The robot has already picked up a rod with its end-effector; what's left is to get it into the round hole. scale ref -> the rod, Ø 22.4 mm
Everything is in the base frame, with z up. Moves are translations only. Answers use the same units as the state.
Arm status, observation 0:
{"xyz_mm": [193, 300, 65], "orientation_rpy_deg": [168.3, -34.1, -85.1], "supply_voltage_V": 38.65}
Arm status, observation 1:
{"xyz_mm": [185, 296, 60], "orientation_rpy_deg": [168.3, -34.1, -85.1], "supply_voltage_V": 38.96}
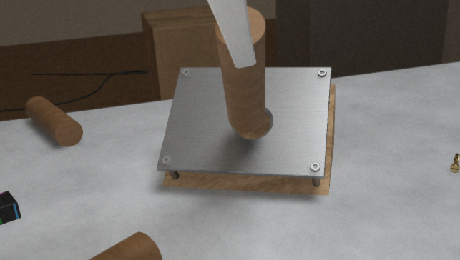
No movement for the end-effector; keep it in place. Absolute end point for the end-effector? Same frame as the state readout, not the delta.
[185, 296, 60]
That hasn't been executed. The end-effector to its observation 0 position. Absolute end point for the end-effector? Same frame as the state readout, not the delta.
[193, 300, 65]
